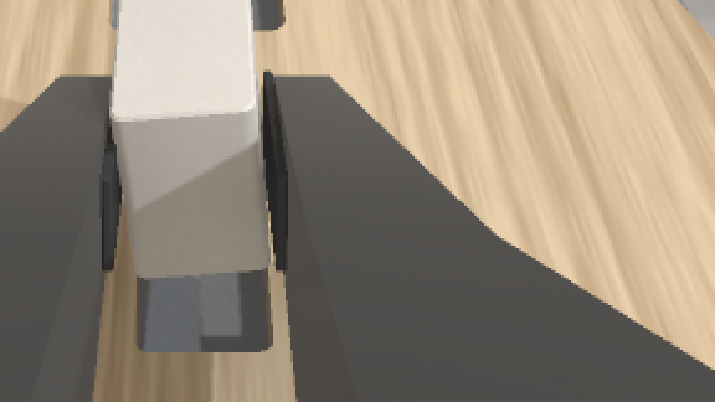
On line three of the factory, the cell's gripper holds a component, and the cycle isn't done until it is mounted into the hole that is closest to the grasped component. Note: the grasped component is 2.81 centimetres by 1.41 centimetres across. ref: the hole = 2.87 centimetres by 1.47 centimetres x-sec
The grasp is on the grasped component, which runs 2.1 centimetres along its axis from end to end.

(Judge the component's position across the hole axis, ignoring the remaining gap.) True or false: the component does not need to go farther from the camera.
True
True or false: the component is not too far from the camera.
False
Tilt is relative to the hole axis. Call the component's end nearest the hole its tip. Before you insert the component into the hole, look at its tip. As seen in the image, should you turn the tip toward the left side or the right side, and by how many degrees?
The left side, 5.8 degrees
